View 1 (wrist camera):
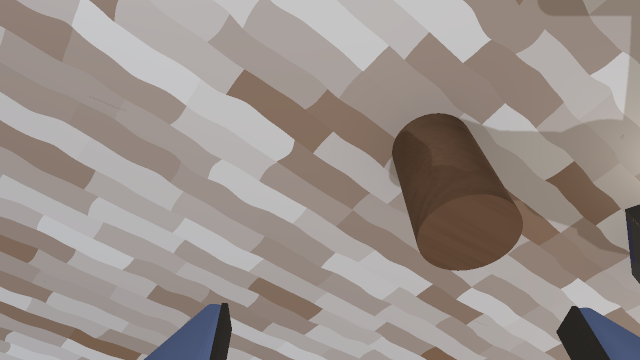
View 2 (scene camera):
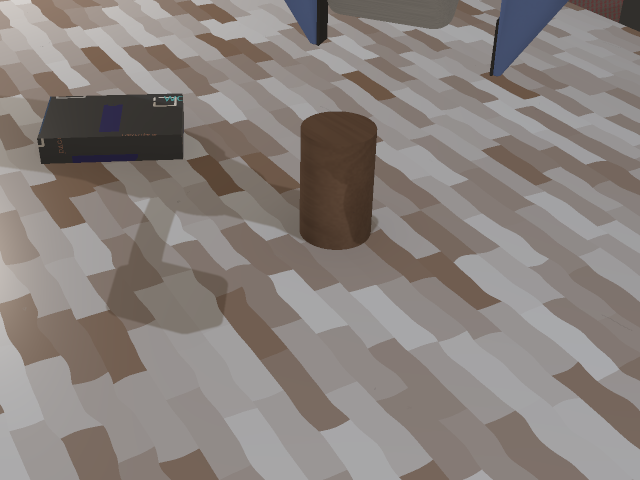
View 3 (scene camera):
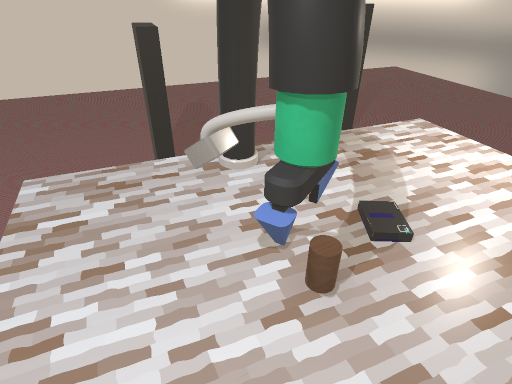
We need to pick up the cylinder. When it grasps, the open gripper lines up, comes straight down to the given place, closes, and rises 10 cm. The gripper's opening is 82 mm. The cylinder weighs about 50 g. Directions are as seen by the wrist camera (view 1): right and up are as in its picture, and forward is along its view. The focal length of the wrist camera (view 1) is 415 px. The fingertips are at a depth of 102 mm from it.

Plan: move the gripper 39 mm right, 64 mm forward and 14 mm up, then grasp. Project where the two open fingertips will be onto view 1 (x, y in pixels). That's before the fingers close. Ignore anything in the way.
(363, 226) and (567, 229)

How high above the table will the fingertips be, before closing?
61 mm

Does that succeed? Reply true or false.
true
